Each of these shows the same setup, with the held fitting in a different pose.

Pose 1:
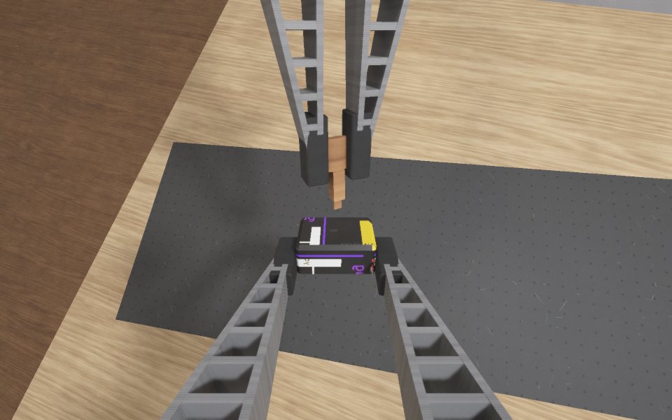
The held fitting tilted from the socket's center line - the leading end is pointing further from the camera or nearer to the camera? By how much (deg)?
Nearer, 1 degree
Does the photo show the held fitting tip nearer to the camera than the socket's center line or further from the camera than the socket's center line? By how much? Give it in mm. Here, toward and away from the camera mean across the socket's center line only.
Further, 4.8 mm
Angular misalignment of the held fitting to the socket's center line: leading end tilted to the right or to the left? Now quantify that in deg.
Right, 1 degree
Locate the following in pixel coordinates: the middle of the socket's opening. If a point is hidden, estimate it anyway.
(334,230)

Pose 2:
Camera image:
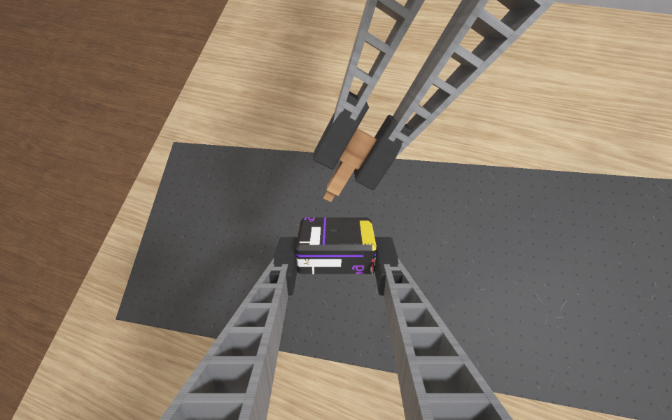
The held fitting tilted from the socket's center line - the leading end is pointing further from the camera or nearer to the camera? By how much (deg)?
Further, 1 degree
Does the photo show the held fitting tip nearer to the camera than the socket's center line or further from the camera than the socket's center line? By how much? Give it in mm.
0.0 mm
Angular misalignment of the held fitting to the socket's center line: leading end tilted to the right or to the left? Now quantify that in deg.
Left, 28 degrees
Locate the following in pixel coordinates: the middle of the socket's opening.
(334,230)

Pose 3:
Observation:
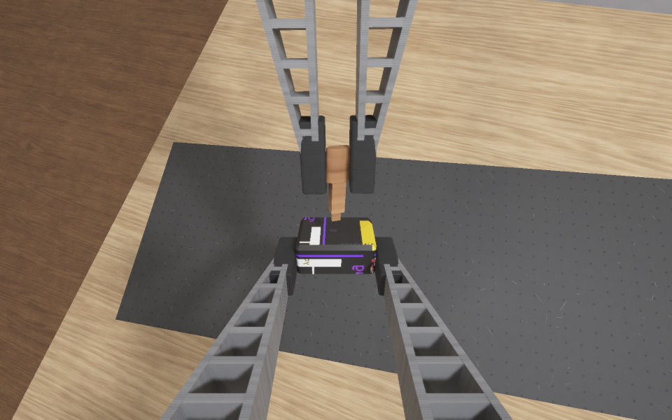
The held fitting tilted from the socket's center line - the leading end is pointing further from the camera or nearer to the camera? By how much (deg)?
Further, 3 degrees
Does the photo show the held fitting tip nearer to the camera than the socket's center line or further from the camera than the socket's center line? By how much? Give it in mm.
Nearer, 6.8 mm
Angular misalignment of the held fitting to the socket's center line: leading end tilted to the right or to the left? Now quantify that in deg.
Left, 2 degrees
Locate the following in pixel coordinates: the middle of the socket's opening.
(334,230)

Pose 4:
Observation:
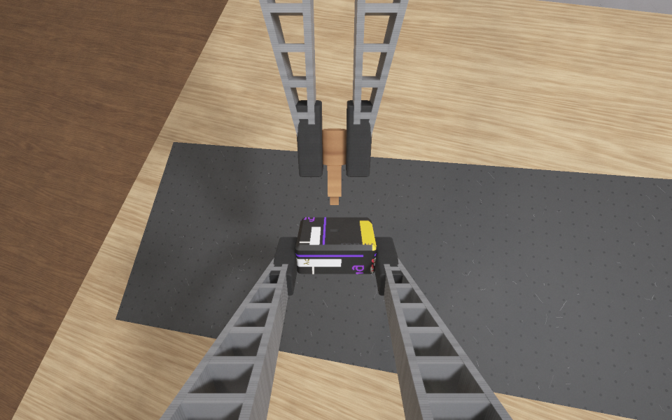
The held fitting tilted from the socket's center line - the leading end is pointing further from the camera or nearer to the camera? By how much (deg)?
0 degrees
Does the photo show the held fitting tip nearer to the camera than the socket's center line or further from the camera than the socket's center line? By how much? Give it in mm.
0.0 mm
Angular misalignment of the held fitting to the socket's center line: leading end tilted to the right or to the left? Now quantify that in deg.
0 degrees
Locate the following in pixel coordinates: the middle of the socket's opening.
(334,230)

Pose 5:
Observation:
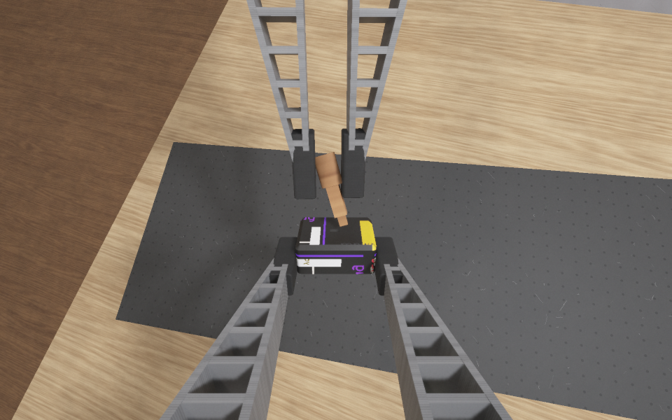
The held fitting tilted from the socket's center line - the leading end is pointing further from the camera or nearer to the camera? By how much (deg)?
Nearer, 17 degrees
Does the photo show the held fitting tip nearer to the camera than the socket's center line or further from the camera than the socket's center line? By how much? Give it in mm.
Nearer, 0.6 mm
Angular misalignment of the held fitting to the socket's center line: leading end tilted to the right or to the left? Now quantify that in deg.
Right, 16 degrees
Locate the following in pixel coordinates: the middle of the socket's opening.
(334,230)

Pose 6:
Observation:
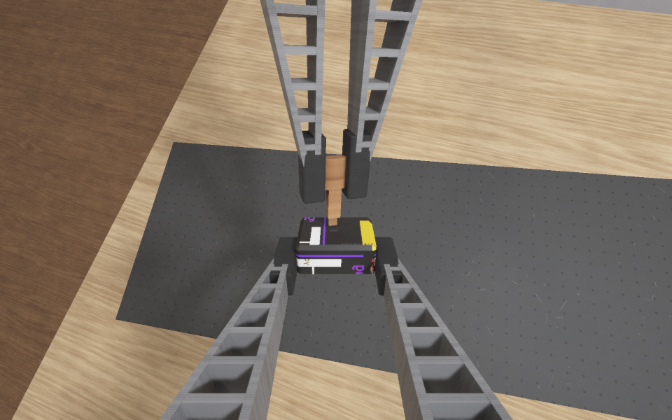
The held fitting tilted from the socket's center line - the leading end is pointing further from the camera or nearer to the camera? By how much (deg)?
0 degrees
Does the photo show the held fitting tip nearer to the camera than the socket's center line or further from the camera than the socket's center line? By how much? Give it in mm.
Further, 2.2 mm
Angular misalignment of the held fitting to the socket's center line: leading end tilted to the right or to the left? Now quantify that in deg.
Left, 2 degrees
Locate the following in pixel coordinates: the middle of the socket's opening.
(334,230)

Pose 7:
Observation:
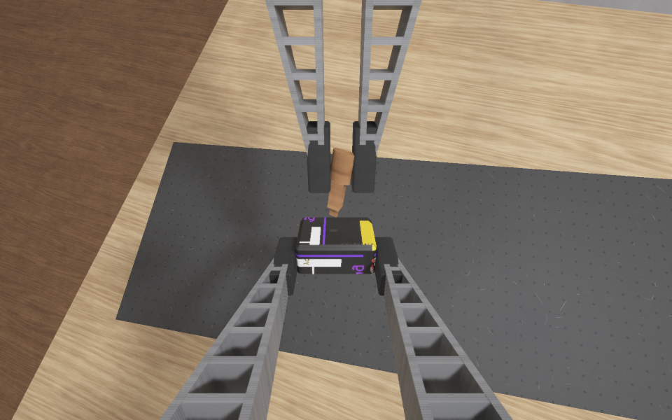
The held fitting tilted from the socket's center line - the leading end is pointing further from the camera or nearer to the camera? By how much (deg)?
Further, 7 degrees
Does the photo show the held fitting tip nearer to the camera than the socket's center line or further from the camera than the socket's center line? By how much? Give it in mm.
Further, 5.6 mm
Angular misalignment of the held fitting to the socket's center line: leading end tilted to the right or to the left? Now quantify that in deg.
Left, 8 degrees
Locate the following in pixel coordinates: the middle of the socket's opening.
(334,230)

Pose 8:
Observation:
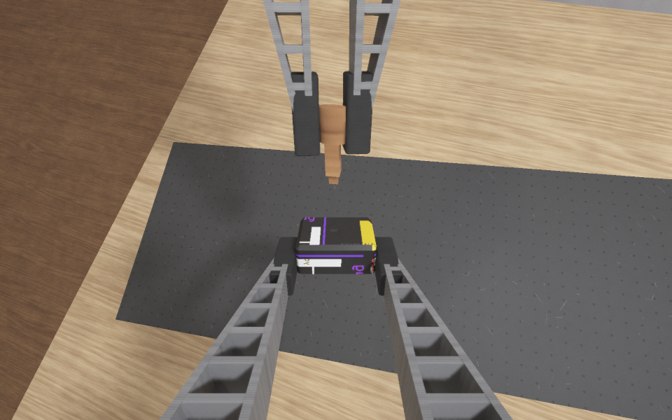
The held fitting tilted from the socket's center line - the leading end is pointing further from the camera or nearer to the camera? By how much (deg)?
Further, 11 degrees
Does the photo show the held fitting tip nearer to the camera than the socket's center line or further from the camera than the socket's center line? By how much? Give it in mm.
Nearer, 1.3 mm
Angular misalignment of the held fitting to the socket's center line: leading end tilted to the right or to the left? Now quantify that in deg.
Right, 1 degree
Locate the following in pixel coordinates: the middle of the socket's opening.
(334,230)
